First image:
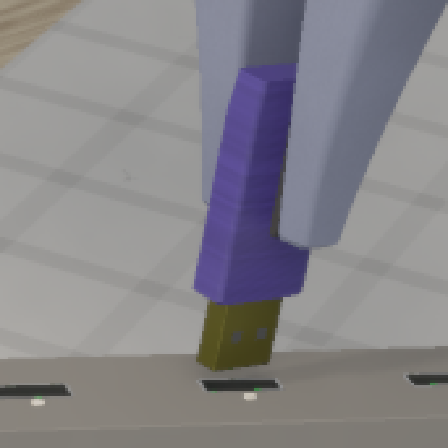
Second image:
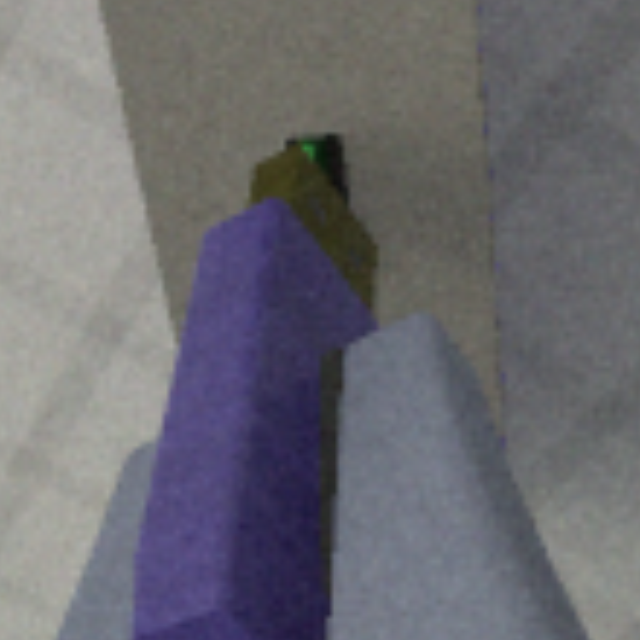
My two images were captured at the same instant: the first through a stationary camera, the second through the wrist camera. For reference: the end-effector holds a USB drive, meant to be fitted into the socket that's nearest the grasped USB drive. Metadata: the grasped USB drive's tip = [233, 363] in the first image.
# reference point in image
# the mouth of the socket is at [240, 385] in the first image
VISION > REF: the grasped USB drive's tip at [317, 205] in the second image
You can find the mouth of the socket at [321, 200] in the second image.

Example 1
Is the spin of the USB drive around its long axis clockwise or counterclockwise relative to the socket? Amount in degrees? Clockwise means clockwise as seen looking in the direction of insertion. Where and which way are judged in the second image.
counterclockwise, 25°

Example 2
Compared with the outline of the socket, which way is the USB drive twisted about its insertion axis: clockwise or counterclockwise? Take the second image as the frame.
It's twisted counterclockwise.

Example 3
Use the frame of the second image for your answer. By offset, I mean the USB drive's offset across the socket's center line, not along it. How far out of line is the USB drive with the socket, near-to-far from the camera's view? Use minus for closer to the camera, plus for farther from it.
-1.5 mm

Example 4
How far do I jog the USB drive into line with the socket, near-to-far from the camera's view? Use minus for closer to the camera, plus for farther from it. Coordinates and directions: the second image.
+1.5 mm

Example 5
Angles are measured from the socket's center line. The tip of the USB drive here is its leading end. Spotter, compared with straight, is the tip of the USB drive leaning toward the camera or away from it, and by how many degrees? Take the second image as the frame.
Toward the camera, 6°
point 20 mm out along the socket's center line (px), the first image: [251, 266]
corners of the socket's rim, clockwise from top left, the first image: [199, 380], [273, 378], [282, 389], [207, 391]
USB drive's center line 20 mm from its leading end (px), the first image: [256, 245]
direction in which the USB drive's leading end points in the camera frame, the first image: [-0.15, 0.89, 0.43]
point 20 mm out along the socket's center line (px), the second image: [308, 332]
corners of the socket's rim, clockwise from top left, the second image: [283, 138], [340, 133], [357, 259], [303, 264]
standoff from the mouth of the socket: 3.8 mm
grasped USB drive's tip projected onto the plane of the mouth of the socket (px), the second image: [319, 184]
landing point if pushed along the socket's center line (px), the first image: [231, 385]
